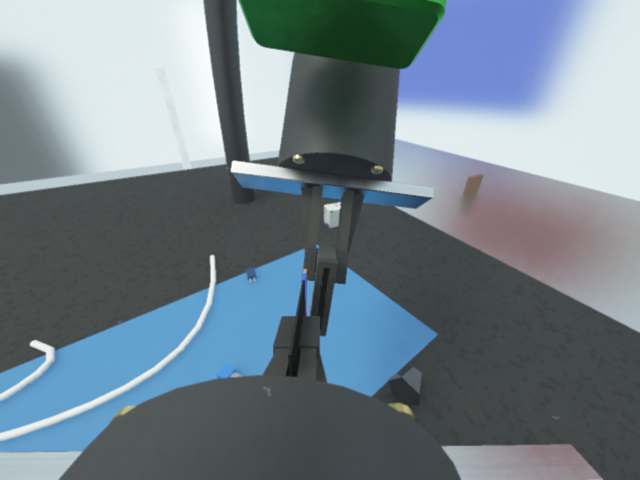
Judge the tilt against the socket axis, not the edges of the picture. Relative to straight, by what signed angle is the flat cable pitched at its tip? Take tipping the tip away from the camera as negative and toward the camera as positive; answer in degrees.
+3°
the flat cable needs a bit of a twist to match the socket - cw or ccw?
cw
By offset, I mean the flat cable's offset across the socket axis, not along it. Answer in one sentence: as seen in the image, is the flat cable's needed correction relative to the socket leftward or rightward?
Its needed correction is rightward.
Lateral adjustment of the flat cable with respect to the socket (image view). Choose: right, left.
Right
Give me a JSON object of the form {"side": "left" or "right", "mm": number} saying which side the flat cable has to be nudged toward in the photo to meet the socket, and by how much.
{"side": "right", "mm": 7}
